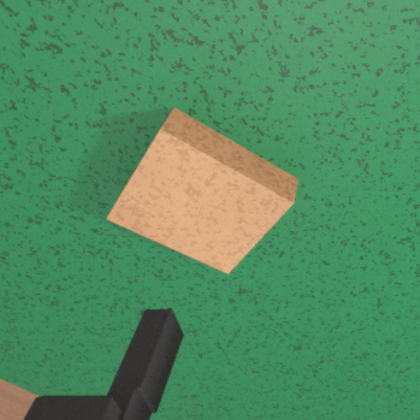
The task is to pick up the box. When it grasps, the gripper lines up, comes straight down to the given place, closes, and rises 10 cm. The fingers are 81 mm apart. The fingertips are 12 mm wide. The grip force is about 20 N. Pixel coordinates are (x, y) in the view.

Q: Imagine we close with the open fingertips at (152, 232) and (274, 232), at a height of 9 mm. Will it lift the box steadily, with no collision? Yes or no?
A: No
